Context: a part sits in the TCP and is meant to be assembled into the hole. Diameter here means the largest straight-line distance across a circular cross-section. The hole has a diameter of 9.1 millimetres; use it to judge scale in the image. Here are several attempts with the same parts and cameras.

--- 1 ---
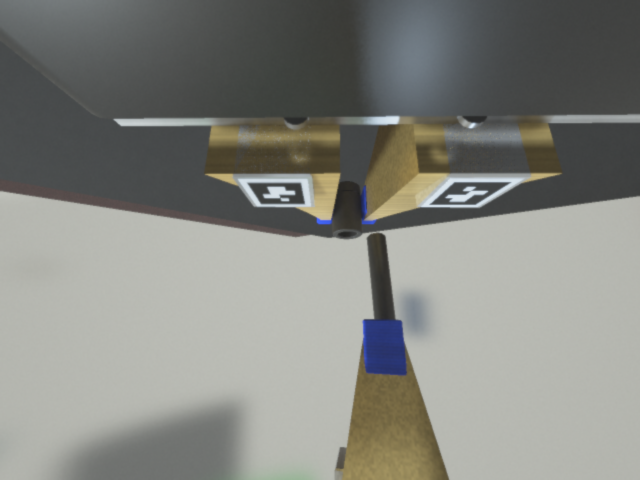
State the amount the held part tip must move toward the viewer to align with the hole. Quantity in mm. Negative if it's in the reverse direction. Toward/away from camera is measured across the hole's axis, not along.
-3.3
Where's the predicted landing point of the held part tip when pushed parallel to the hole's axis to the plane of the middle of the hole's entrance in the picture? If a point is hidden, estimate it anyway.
[375, 231]
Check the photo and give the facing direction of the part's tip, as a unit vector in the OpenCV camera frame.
[-0.01, -0.94, 0.34]

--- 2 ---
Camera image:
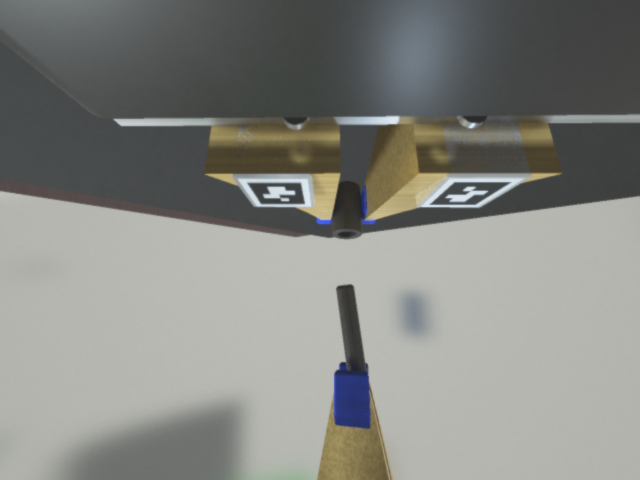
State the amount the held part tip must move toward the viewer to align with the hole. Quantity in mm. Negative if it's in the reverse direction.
3.2
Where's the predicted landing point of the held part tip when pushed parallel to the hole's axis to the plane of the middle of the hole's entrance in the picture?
[343, 237]
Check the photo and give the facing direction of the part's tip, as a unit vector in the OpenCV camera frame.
[-0.13, -0.98, 0.16]
